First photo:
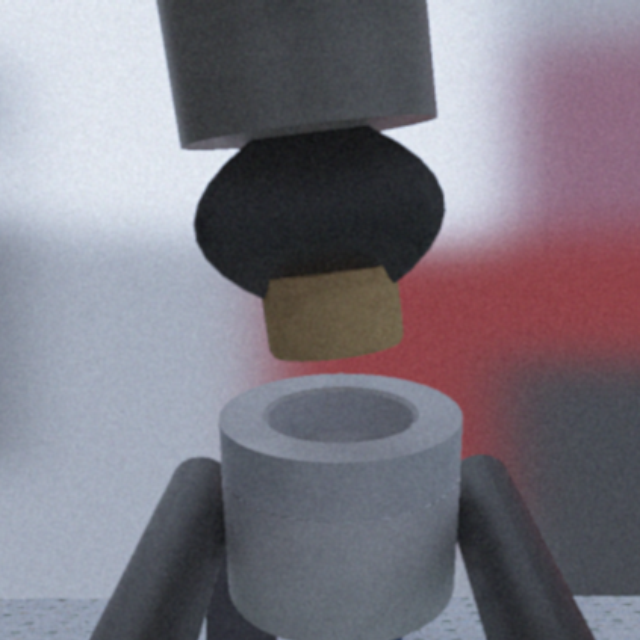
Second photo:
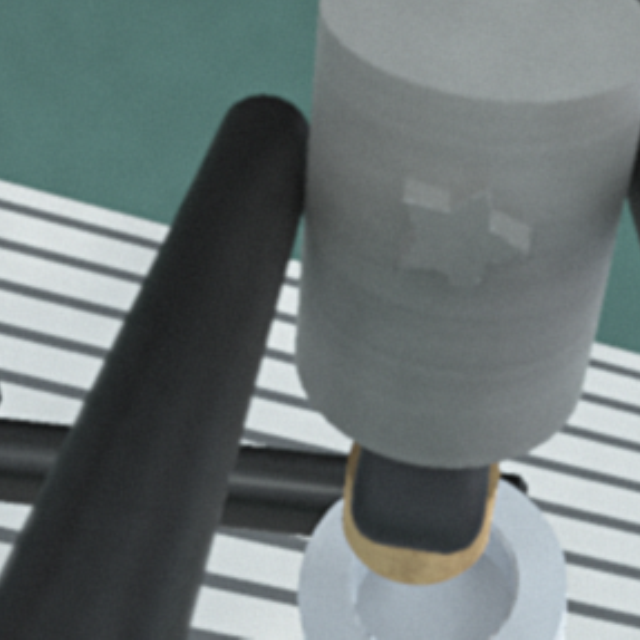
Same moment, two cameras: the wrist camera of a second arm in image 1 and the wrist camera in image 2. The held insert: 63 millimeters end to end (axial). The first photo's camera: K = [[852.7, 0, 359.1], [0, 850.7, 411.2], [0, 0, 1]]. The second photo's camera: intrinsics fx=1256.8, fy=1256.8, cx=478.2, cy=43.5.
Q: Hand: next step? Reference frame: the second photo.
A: Tilt the held insert's back end 8° to the left and 6° nearer to the camera, pivoting on its leading end. Shift the held insert 1.6 mm to the right. Then guide it straight in.
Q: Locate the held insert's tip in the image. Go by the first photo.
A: (337,347)
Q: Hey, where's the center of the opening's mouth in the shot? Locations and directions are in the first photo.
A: (340,412)
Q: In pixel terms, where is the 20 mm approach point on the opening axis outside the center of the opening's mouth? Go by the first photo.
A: (339,251)
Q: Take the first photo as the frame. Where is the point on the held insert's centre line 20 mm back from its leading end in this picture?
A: (314,173)
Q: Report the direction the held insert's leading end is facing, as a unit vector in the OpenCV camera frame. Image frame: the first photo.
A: [0.12, 0.96, 0.25]
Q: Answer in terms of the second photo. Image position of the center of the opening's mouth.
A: (432,577)
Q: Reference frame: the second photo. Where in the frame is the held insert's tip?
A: (415,525)
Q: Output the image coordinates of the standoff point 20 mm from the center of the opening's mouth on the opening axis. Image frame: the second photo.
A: (428,464)
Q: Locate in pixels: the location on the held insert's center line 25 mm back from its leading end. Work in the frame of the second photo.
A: (441,349)
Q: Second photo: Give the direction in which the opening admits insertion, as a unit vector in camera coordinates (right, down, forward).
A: [0.00, 0.82, 0.57]
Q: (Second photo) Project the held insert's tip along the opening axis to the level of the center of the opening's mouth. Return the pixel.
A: (417,573)
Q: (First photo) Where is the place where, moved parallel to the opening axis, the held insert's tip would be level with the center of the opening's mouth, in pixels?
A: (337,417)
